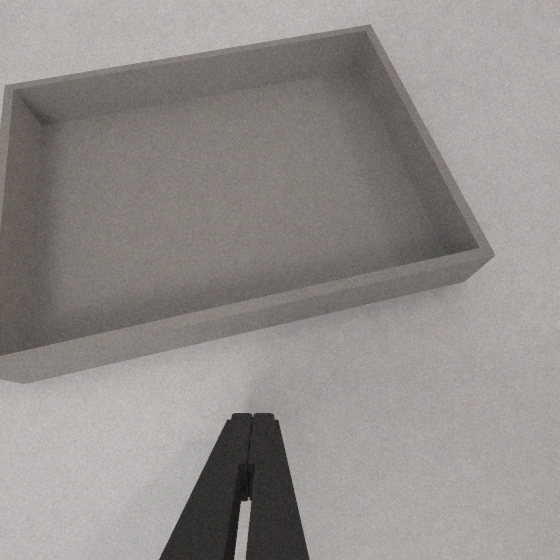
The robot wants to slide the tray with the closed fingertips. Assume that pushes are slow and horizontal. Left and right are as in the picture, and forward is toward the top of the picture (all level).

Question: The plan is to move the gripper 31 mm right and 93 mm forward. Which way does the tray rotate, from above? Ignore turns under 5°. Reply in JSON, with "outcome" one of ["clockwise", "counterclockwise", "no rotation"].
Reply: {"outcome": "counterclockwise"}
